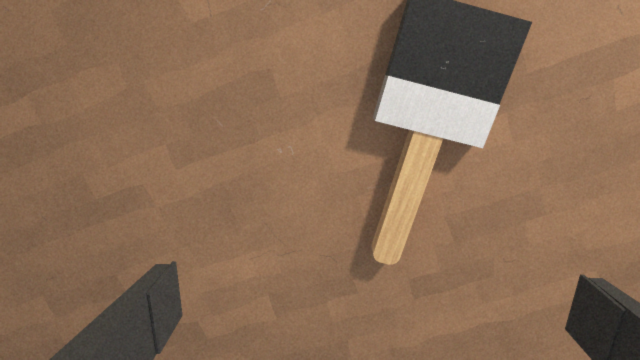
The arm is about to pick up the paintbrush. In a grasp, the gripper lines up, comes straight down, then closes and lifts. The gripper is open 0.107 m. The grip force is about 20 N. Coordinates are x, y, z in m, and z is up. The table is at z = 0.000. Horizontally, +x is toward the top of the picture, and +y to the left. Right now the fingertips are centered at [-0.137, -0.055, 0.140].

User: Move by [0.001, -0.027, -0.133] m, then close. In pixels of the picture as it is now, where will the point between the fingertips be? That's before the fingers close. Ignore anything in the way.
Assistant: [393, 163]

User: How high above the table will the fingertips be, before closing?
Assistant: 0.007 m

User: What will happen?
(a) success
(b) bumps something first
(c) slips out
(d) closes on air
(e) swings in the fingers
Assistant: a
